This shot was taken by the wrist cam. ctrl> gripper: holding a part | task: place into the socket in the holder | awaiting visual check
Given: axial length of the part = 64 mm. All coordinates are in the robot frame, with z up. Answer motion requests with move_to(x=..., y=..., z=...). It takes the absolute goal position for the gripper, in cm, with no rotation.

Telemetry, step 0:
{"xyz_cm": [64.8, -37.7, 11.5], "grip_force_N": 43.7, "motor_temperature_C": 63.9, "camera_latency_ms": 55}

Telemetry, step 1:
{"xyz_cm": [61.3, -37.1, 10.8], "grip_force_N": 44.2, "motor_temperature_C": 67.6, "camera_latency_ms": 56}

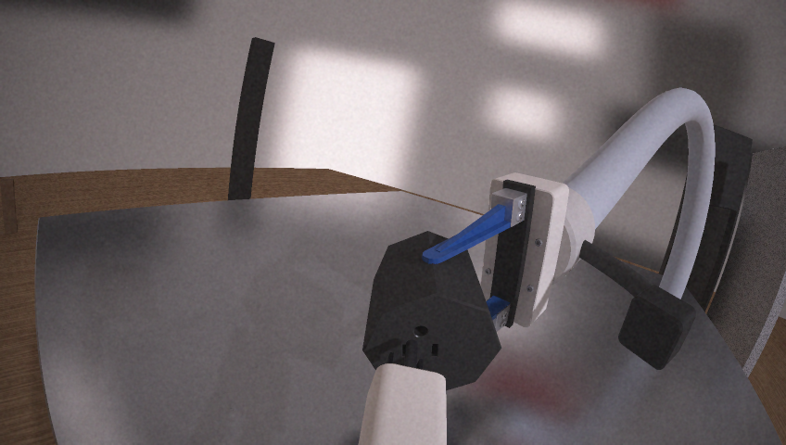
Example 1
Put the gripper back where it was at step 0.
move_to(x=64.8, y=-37.7, z=11.5)
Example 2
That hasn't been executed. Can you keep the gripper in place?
move_to(x=61.3, y=-37.1, z=10.8)
